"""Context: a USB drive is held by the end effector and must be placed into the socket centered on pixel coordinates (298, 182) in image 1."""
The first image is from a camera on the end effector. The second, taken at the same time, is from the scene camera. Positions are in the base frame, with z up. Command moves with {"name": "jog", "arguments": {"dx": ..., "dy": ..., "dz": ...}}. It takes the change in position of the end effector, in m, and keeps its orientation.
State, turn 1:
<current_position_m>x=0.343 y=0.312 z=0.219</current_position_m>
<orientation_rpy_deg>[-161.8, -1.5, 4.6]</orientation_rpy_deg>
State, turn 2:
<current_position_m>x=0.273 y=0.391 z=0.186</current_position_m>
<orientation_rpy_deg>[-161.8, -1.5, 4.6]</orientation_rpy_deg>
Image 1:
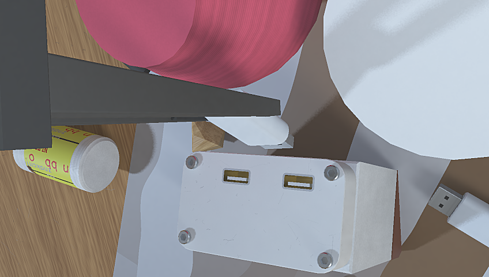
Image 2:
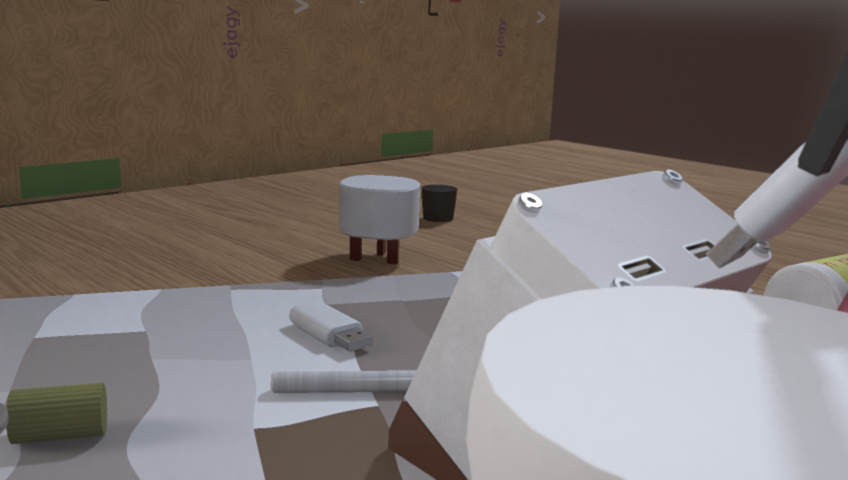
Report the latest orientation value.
[-161.8, -1.5, 4.6]
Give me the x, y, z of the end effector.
x=0.273 y=0.391 z=0.186
